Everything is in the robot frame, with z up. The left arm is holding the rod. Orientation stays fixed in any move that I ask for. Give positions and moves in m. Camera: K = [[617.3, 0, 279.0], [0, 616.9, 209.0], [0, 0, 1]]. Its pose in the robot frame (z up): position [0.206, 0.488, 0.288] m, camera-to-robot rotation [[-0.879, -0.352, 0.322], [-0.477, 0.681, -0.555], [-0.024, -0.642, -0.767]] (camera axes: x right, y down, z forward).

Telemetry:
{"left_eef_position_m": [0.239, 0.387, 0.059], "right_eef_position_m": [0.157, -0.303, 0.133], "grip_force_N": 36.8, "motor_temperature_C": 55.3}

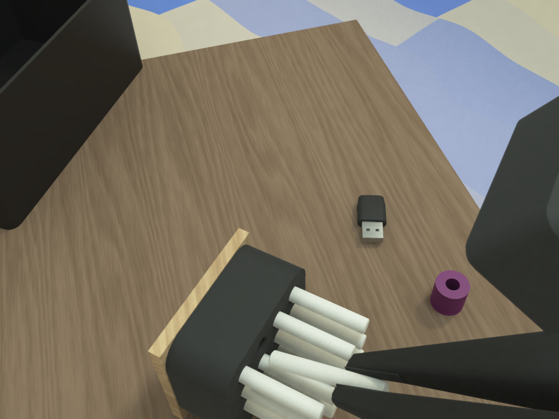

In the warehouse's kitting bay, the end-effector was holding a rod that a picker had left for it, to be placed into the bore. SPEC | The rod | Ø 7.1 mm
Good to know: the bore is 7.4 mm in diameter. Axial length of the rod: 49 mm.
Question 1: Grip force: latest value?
36.8 N
